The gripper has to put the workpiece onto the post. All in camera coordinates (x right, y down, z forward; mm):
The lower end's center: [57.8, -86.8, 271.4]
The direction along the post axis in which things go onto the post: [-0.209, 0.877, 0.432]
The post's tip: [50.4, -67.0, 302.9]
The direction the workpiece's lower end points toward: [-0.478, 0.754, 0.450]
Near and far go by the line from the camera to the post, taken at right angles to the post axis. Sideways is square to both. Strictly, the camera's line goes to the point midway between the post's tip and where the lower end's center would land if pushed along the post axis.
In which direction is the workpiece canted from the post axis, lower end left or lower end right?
Left
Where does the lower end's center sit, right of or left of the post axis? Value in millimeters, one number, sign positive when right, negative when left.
4.8
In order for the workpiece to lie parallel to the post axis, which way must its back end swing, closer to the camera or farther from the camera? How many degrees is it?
0 degrees
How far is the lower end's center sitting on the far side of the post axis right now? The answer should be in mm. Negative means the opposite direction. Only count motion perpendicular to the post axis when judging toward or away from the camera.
-18.9
